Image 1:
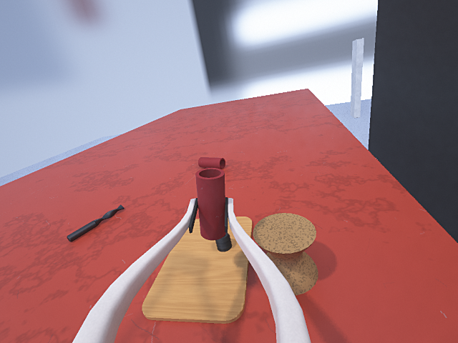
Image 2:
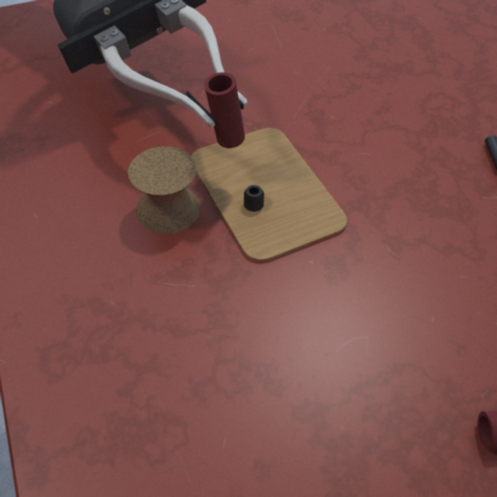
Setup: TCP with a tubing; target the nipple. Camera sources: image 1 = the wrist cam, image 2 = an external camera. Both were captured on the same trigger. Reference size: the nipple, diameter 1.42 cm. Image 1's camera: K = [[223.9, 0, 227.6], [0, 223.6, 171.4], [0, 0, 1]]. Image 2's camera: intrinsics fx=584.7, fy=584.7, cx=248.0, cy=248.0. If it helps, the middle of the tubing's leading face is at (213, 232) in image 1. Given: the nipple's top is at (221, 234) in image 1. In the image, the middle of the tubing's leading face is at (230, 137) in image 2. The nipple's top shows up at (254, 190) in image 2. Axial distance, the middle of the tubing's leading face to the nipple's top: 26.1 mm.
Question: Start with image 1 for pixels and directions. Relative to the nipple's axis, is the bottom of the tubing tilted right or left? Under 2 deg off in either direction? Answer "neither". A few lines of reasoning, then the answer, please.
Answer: Bottom at (213, 232)
30 mm back along its center line: (211, 196)
If it were straight, that would be at (204, 197)
The difference has a component of 6.9 px right
At about 1.46 px/mm, that's 6.9 / 1.46 = 4.7 mm
Its back end leans asin(4.7 / 30) = 9° that way, so its bottom points left
Answer: Left
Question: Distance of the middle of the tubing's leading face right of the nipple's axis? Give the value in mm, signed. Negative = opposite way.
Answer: -6.0
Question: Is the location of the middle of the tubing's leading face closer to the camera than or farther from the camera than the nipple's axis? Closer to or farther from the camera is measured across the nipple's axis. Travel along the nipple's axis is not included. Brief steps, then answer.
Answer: Image 1: bottom at (213, 232), nipple at (221, 234)
Image 2: bottom at (230, 137), nipple at (254, 190)
Let g be the gap along the axis, d the offset away from image 1's camera, and s the offset to the right in image 1
s ≈ -6.0 mm
In image 1 it looks 3.5 mm out along the axis: 0.79 g + 0.61 d + 0.01 s = 3.5
In image 2 it looks 34.7 mm out along the axis: 0.68 g - 0.49 d - 0.54 s = 34.7
Solving: g = 26.1 mm, d = -28.0 mm
Answer: Closer
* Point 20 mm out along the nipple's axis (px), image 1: (217, 216)
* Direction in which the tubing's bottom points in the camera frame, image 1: [0.02, 0.92, 0.39]
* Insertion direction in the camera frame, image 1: [0.18, 0.90, 0.39]
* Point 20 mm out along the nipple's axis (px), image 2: (254, 169)
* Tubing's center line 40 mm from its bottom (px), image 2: (221, 92)
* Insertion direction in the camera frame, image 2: [-0.01, 0.61, 0.79]
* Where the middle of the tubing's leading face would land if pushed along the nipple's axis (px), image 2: (231, 165)
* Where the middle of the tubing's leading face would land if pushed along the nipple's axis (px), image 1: (220, 258)
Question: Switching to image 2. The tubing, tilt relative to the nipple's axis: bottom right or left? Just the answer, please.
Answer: Right
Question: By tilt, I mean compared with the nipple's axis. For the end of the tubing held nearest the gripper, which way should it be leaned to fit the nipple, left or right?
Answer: right
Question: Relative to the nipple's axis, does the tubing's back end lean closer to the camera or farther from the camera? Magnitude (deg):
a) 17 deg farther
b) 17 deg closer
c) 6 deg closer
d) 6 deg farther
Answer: c
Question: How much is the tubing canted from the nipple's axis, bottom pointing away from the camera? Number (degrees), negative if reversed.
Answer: 6
